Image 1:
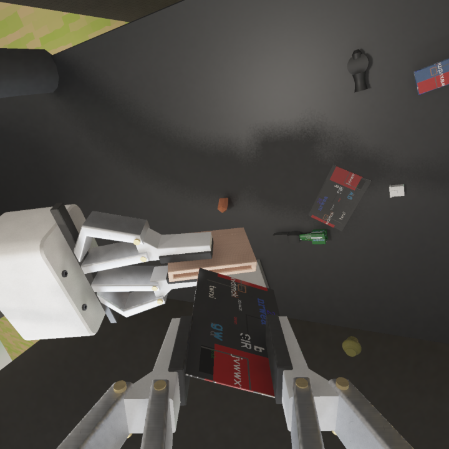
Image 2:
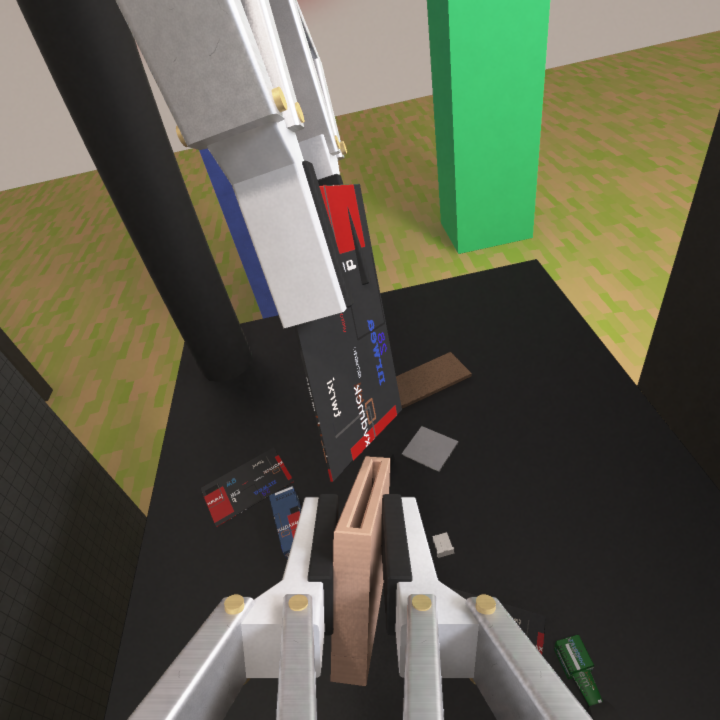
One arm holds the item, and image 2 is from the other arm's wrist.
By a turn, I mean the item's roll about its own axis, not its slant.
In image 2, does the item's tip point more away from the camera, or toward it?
away
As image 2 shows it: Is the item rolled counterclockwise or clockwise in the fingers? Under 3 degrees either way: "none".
clockwise
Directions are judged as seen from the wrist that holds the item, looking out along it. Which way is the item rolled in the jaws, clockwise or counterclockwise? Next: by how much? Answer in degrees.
clockwise, 21 degrees
